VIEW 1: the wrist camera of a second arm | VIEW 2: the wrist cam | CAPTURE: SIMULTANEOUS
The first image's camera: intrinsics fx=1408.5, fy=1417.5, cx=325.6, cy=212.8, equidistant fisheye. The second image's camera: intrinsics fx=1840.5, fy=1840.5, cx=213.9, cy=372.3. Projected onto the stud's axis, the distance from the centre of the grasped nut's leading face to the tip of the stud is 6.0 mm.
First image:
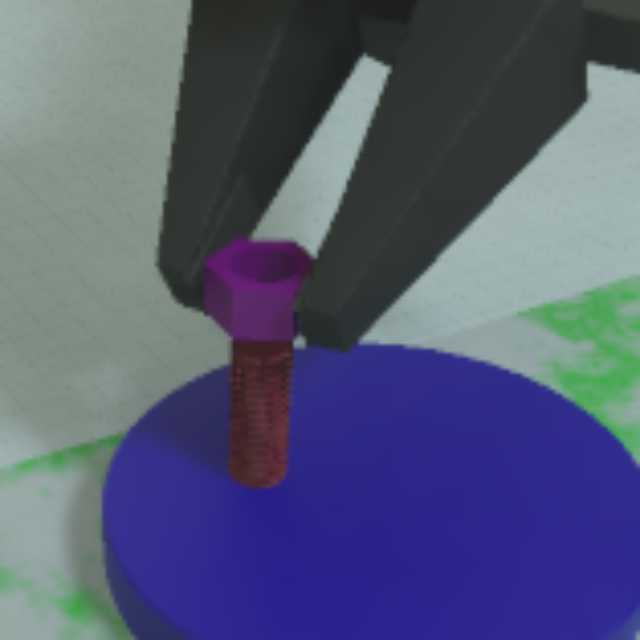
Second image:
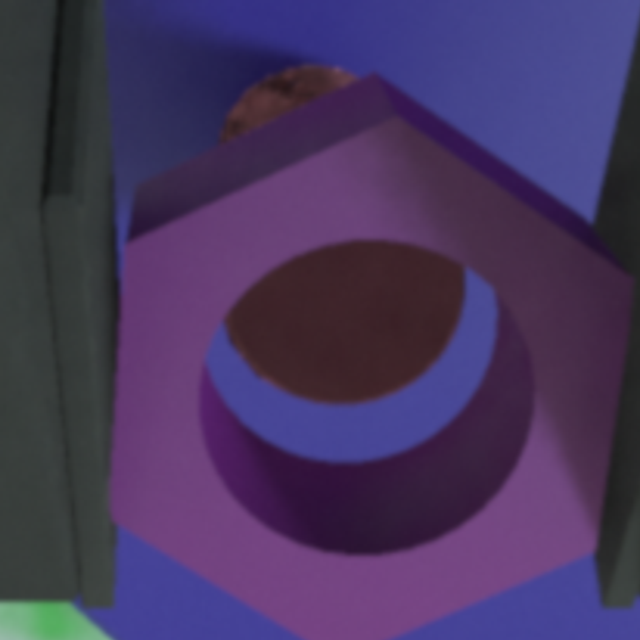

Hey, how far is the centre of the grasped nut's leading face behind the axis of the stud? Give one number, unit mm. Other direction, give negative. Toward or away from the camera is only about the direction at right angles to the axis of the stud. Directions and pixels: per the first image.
0.4
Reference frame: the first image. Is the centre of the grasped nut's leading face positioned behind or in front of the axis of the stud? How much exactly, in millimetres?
0.4 mm behind
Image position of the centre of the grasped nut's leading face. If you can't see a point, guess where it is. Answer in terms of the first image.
[263, 313]
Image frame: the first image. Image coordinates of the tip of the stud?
[262, 342]
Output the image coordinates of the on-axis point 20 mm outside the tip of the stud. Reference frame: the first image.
[265, 247]
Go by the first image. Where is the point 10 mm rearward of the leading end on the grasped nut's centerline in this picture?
[264, 265]
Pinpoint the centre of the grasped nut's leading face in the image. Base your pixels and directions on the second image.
[348, 323]
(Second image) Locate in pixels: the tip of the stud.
[344, 292]
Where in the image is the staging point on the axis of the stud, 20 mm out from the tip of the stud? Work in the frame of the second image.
[380, 445]
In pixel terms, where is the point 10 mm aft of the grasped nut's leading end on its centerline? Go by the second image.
[366, 400]
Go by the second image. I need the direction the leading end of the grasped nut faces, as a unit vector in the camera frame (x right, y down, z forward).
[0.00, -0.32, 0.95]
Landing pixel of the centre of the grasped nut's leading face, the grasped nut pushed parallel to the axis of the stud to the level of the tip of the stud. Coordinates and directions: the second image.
[339, 285]
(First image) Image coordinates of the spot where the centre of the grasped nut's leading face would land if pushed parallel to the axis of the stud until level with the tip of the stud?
[262, 341]
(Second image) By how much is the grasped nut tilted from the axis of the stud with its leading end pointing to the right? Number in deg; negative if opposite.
0.0
